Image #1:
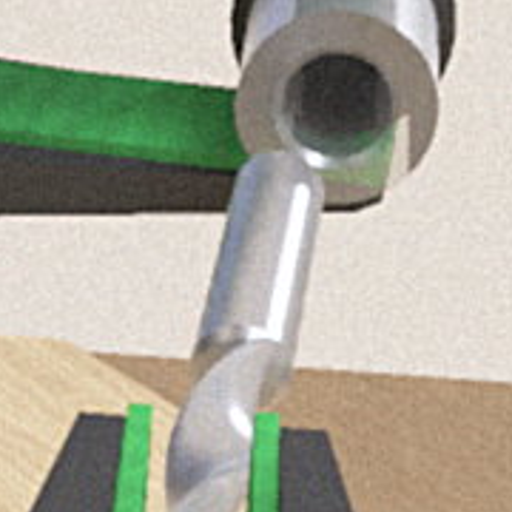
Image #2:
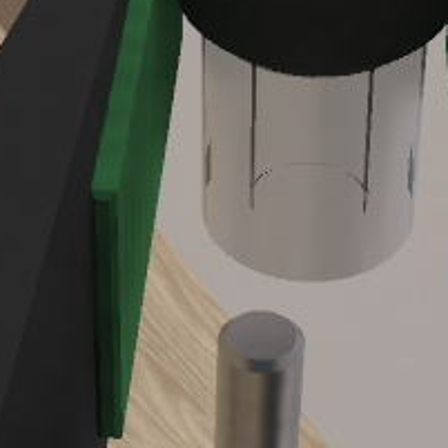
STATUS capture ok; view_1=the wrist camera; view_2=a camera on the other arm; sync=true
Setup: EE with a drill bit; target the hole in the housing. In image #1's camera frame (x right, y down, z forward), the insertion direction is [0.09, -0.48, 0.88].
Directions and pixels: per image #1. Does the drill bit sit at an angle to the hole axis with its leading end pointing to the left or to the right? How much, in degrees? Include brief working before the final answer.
Leading end at (280, 189)
30 mm back along its center line: (233, 403)
If it were straight, that would be at (255, 395)
The difference has a component of 21.1 px to the left
At about 18.31 px/mm, that's 21.1 / 18.31 = 1.2 mm
Its rear end leans asin(1.2 / 30) = 2° that way, so its leading end points to the right
Answer: right, 2°
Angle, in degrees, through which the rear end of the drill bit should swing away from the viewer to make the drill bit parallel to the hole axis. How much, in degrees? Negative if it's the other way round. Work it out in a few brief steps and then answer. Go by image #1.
If it were straight, the drill bit would be seen about 22° from end-on
It's seen about 23° from end-on
Its rear end leans 23 - 22 = 1° away from the viewer, so its leading end points toward the viewer
Answer: -1
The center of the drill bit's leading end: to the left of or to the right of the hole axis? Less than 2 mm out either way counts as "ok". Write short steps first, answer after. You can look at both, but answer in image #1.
Leading end at (280, 189), hole at (336, 108)
Gap along the axis ≈ 8.4 mm
Pushed straight in, it lands at (285, 142)
Its miss has a component of 47.7 px to the left
Scale that way ≈ 14.67 px/mm
Offset = 47.7 / 14.67 = 3.3 mm
Answer: left
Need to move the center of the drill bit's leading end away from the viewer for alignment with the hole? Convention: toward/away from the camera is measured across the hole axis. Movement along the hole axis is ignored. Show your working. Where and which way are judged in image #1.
Image #1: leading end at (280, 189), hole at (336, 108)
Image #2: leading end at (261, 335), hole at (308, 206)
Let g be the gap along the axis, d the offset away from image #1's camera, and s the offset to the right in image #1
s ≈ -3.3 mm
In image #1 it looks 5.4 mm out along the axis: 0.34 g + 0.94 d + 0.03 s = 5.4
In image #2 it looks 8.5 mm out along the axis: 0.75 g - 0.66 s = 8.5
Solving: g = 8.4 mm, d = 2.8 mm
Answer: no
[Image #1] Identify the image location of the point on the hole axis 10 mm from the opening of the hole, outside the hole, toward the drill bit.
(332, 162)
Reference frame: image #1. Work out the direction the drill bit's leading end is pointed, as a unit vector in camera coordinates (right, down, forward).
[0.13, -0.49, 0.86]
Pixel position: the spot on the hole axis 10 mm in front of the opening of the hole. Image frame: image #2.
(304, 318)
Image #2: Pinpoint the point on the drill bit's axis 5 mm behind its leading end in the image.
(259, 390)
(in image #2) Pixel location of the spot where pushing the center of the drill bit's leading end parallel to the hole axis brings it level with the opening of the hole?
(263, 239)
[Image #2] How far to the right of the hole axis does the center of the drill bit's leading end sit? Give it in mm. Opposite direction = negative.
-2.8
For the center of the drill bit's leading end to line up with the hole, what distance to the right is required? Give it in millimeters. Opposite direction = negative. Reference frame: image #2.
2.8
